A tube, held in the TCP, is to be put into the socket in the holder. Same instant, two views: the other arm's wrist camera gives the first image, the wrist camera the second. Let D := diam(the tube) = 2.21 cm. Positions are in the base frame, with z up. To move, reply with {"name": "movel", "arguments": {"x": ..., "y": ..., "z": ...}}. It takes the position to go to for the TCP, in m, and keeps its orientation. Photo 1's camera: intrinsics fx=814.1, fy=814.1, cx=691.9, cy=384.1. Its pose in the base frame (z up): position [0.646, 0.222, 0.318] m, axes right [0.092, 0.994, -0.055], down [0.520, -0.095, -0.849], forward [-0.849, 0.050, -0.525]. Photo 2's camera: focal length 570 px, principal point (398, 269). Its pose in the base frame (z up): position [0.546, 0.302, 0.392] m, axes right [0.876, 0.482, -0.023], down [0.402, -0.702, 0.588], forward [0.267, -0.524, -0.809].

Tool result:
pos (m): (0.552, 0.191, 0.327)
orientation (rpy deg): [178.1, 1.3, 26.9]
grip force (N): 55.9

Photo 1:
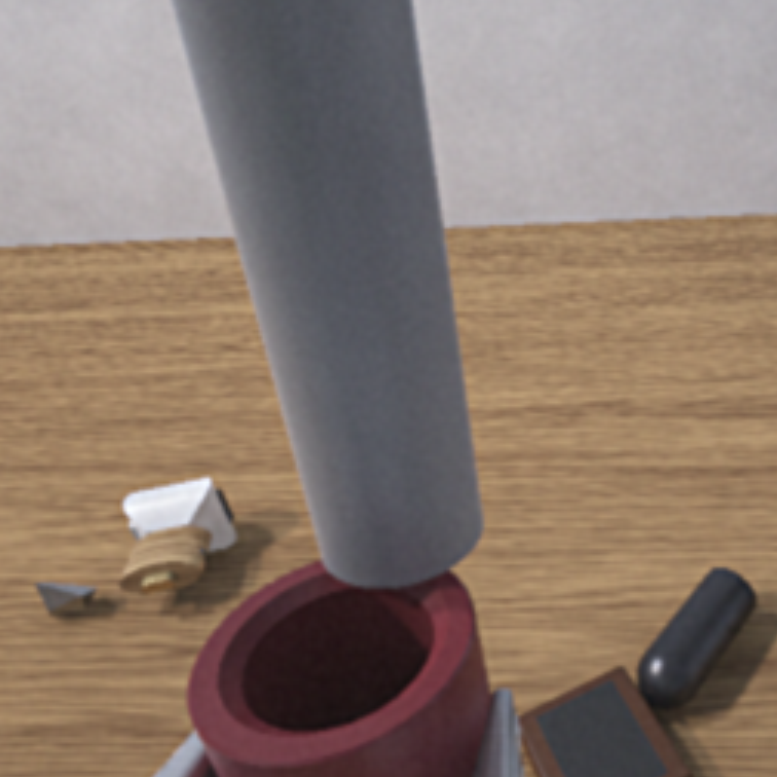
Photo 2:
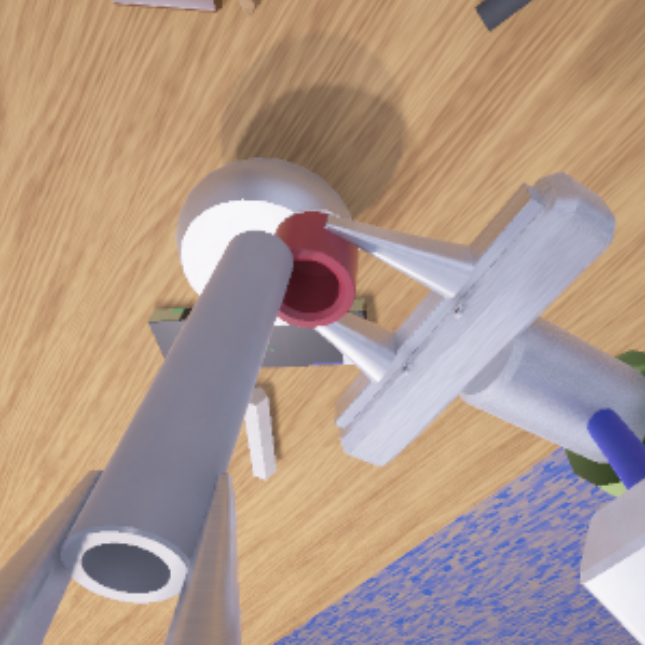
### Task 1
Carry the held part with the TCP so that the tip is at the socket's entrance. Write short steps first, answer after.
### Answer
Now at (0.552, 0.191, 0.327)
Move by (0.019, -0.004, 0.000)
x: 0.552 + 0.019 = 0.571
y: 0.191 - 0.004 = 0.187
z: 0.327 + 0.000 = 0.327
=> {"name": "movel", "arguments": {"x": 0.571, "y": 0.187, "z": 0.327}}
